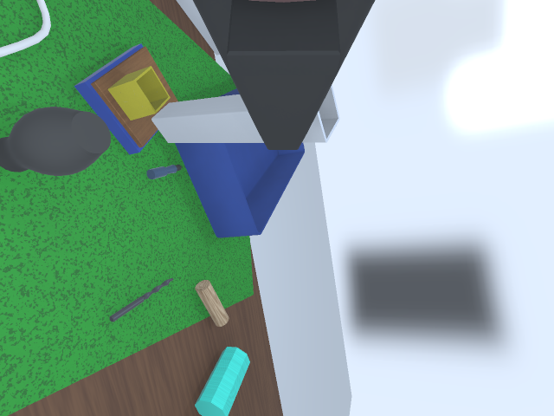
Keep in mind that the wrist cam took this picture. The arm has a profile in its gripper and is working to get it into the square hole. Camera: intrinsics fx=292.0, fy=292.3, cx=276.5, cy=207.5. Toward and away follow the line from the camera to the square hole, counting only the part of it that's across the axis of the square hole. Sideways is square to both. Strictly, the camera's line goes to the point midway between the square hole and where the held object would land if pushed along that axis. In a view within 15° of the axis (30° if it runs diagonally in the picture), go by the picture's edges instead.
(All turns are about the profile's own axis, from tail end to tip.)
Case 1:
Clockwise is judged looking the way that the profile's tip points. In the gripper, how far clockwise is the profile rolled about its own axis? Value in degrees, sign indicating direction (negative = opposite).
24
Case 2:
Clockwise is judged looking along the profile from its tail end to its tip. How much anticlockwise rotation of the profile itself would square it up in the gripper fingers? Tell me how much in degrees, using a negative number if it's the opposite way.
24
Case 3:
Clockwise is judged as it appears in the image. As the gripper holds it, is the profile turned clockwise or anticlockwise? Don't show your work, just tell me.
Clockwise
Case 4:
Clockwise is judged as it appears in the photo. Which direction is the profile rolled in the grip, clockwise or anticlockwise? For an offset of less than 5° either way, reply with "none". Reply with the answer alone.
Clockwise
